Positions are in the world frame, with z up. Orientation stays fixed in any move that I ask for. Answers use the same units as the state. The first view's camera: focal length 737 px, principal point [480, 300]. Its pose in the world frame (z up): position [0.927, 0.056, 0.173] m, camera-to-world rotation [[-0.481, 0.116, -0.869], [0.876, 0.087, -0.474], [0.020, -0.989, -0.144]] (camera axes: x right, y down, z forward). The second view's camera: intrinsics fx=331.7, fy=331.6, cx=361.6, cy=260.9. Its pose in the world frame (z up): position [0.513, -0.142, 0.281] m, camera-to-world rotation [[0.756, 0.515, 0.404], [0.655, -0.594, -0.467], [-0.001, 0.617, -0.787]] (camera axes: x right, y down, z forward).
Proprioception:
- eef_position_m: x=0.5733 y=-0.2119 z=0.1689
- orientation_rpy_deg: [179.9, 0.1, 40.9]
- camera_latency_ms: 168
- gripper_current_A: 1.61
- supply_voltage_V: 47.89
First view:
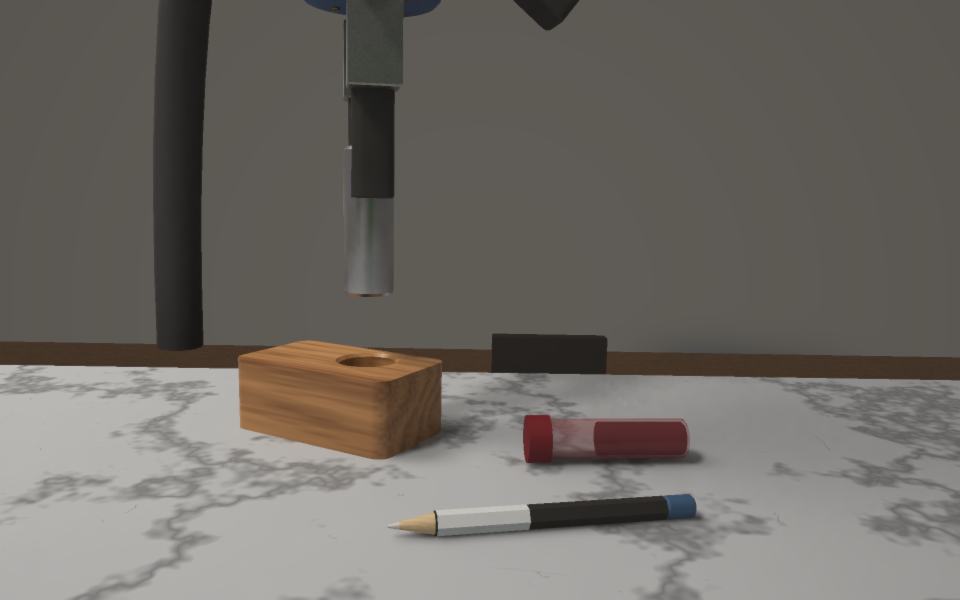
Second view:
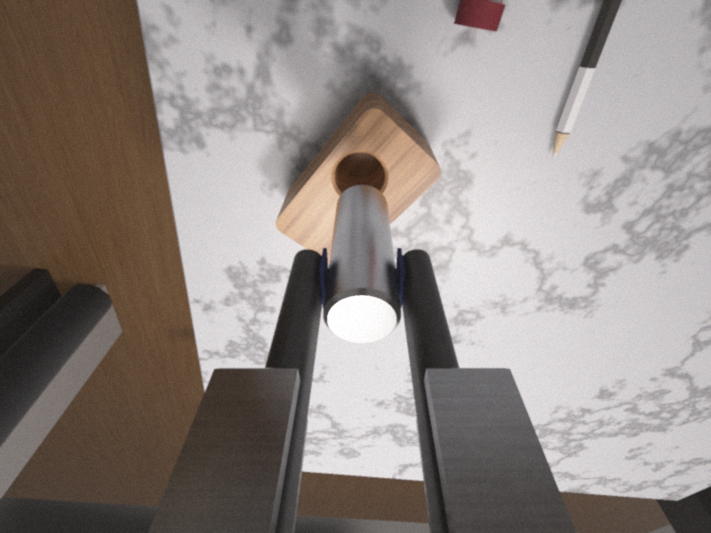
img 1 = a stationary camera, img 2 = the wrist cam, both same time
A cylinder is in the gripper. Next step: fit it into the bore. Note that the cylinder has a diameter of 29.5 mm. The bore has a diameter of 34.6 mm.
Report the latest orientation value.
[179.9, 0.1, 40.9]
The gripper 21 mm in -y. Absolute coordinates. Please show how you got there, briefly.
Now at x=0.5733 y=-0.2119 z=0.1689
Move by x=0.0000 y=-0.0210 z=0.0000
x: 0.5733 + 0.0000 = 0.5733
y: -0.2119 - 0.0210 = -0.2329
z: 0.1689 + 0.0000 = 0.1689
=> x=0.5733 y=-0.2329 z=0.1689
